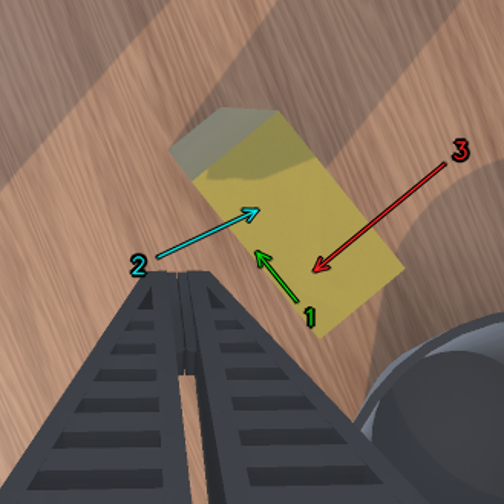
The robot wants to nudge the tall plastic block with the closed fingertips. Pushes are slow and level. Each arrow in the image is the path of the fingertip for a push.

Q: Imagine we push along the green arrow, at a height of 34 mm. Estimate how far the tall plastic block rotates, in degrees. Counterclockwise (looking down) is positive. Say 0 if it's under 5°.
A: -9
